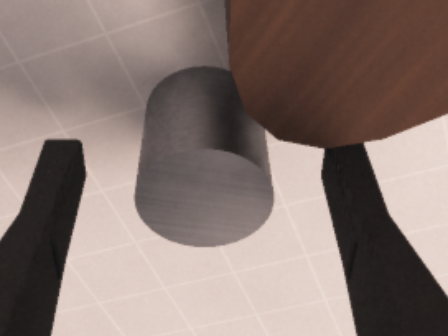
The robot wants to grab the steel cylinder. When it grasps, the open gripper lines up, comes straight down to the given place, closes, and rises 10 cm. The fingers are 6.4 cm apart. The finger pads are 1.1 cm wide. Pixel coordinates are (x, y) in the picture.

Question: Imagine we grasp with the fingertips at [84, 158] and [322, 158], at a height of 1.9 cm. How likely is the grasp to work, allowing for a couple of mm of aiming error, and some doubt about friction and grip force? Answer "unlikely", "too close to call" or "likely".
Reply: likely
